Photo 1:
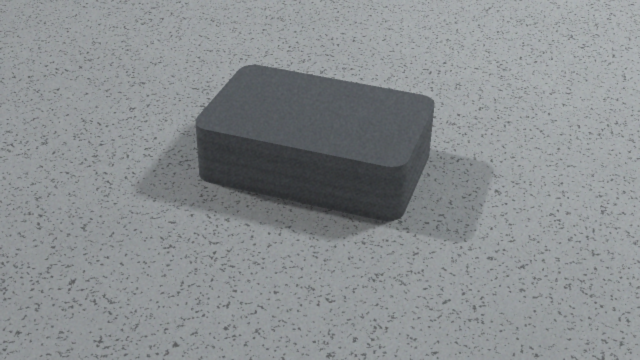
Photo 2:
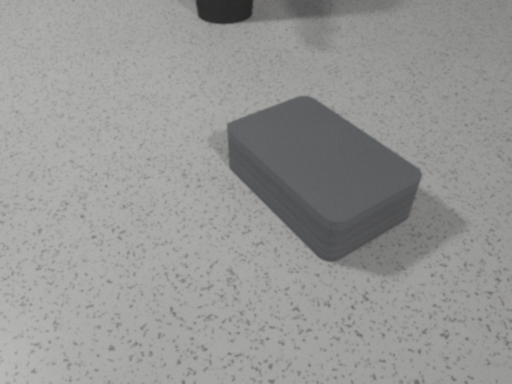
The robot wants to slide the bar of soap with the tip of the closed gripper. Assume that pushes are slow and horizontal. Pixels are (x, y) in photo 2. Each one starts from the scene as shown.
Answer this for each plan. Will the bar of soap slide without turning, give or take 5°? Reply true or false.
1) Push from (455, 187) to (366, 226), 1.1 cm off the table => false
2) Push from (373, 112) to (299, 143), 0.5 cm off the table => false
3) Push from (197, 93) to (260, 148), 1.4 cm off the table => false
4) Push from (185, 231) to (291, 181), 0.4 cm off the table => false
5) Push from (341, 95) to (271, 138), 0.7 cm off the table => false
